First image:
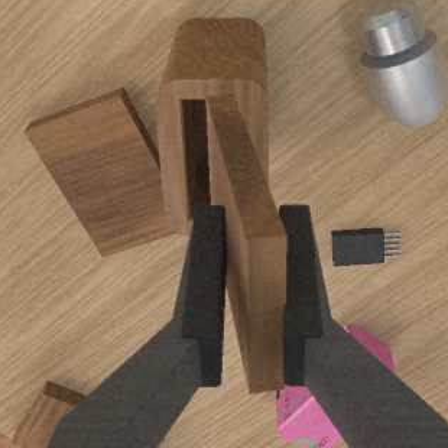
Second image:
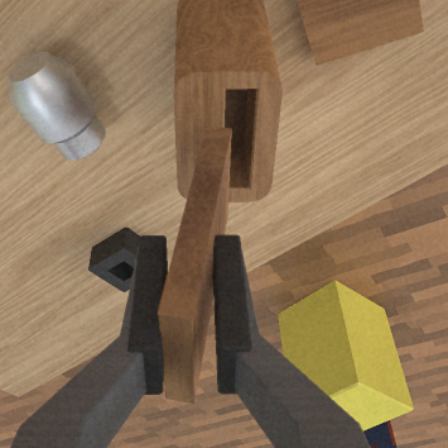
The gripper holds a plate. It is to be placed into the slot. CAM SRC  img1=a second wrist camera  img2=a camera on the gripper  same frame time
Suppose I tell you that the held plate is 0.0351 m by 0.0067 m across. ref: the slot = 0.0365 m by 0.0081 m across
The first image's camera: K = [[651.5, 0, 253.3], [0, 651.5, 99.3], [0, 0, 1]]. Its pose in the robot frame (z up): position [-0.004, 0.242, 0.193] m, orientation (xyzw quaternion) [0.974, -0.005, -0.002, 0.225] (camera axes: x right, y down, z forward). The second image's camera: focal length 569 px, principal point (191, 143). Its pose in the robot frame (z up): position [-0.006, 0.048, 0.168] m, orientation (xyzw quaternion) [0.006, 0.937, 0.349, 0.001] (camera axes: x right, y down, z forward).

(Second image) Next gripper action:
Tilt the plate's rear end 10.6° right, pivoting on its tip. Shift the plate 0.006 m right and 0.005 m closer to the camera. Then slide it straight in.
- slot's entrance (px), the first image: (201, 162)
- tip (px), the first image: (222, 158)
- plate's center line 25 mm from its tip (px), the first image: (238, 216)
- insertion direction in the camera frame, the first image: [0.00, -0.44, 0.90]
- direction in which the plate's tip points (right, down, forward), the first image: [-0.18, -0.42, 0.89]
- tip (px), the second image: (217, 175)
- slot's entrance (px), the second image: (238, 143)
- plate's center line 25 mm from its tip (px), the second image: (202, 245)
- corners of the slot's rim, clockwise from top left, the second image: (225, 90), (256, 90), (249, 188), (222, 189)
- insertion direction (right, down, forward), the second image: [0.00, -0.65, 0.76]
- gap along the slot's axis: 0.007 m
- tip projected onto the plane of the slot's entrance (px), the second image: (216, 158)
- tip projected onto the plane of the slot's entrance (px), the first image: (223, 144)
